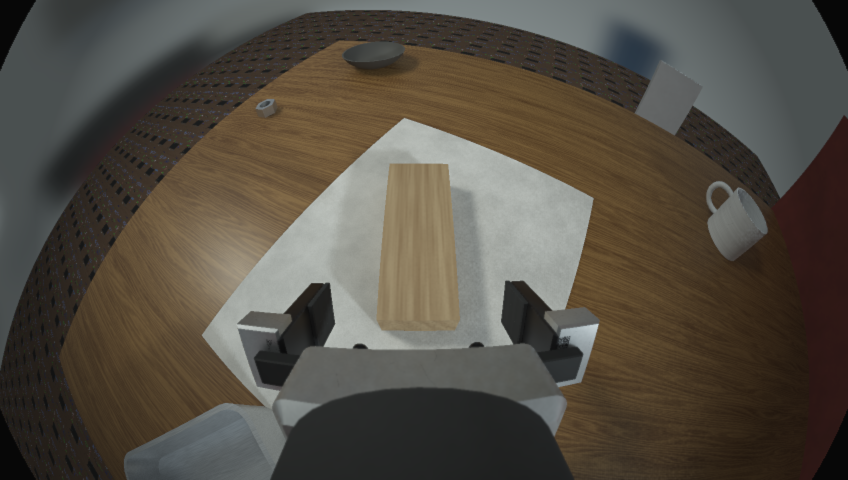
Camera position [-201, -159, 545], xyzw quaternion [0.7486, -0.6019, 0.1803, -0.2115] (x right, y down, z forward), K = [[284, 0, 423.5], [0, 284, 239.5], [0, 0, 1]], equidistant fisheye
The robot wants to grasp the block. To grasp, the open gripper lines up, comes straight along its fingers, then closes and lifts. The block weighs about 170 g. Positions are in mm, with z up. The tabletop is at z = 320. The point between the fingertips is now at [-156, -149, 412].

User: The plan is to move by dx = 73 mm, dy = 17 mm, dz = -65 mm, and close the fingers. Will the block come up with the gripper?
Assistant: Yes.
